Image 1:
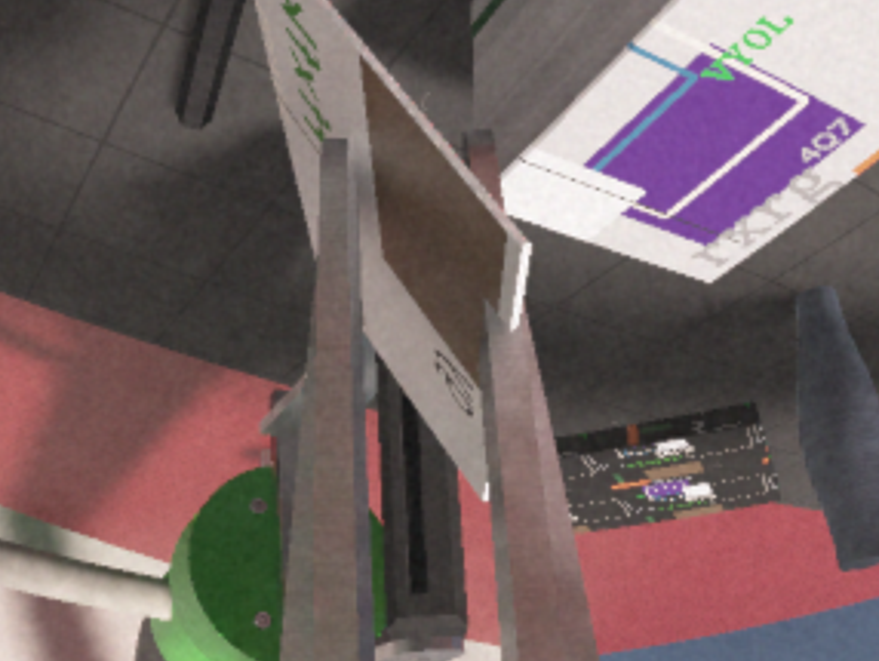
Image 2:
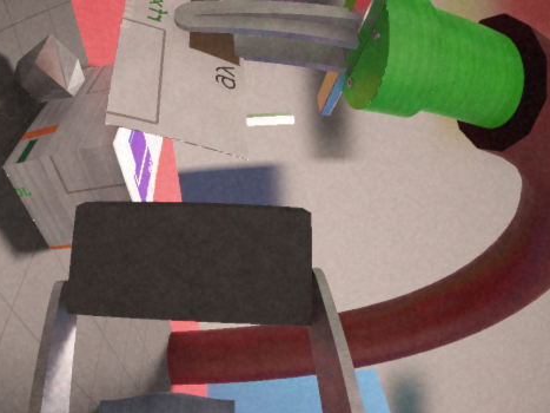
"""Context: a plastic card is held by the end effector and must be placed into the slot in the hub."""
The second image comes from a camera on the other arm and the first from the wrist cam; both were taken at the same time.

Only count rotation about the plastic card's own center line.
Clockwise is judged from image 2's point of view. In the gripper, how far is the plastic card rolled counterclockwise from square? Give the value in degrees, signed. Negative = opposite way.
-29.8

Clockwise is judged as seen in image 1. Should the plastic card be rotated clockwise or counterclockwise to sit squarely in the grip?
clockwise

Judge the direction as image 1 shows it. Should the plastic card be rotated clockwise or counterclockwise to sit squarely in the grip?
clockwise

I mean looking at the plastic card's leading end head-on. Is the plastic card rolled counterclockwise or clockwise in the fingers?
clockwise
